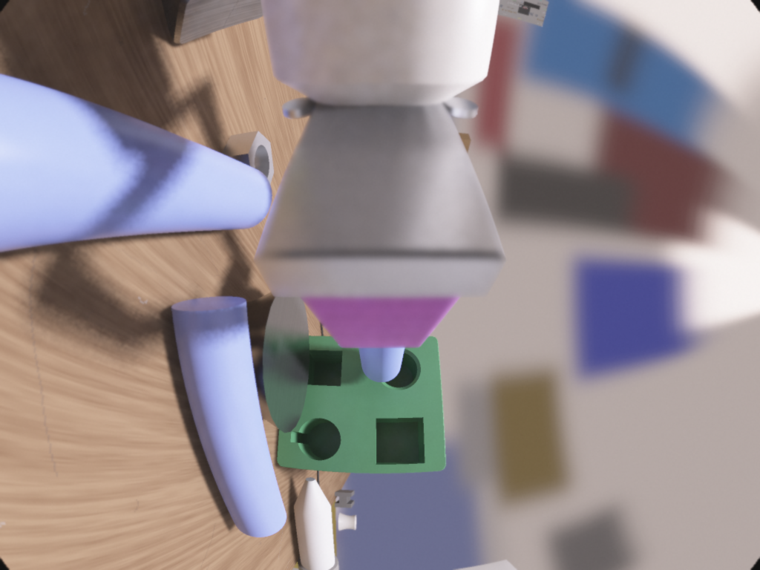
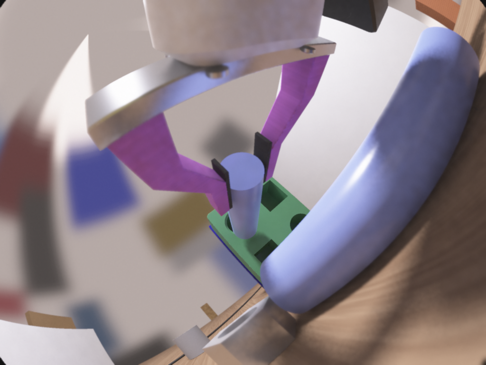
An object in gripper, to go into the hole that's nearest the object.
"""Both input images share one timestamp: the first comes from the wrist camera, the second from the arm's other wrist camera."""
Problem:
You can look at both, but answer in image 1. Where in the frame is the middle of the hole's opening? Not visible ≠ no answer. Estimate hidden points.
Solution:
(398, 368)
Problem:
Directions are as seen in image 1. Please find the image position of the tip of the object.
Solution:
(381, 363)
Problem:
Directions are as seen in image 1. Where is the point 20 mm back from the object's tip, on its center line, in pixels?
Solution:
(381, 351)
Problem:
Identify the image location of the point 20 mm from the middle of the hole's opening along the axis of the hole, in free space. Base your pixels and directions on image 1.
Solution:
(400, 358)
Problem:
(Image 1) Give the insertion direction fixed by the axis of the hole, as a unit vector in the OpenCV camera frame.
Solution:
[0.00, 0.54, 0.84]
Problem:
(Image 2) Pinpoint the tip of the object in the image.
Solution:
(244, 227)
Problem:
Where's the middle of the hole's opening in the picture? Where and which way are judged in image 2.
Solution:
(238, 221)
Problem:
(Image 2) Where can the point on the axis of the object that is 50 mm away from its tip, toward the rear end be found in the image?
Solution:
(243, 206)
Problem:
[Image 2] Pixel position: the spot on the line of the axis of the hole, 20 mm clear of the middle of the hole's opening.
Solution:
(238, 213)
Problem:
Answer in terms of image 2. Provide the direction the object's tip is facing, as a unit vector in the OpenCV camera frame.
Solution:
[0.03, 0.52, 0.85]
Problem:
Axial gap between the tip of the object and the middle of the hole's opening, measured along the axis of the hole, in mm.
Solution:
7.1 mm
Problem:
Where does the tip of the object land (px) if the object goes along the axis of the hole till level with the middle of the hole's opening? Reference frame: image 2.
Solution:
(244, 229)
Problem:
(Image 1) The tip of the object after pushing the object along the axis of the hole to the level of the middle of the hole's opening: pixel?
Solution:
(381, 367)
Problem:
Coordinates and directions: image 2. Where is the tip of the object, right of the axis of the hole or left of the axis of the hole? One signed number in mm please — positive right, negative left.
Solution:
6.3
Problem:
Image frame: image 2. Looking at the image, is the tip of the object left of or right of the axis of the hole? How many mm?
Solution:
right, 6.3 mm
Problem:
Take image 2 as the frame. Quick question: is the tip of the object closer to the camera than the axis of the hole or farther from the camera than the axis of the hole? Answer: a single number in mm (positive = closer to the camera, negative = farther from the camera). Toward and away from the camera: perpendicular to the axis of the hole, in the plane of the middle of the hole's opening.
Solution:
9.2
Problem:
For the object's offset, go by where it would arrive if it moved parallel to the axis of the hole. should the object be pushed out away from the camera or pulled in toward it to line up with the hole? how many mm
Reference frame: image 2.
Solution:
pushed out away from the camera, 9.2 mm
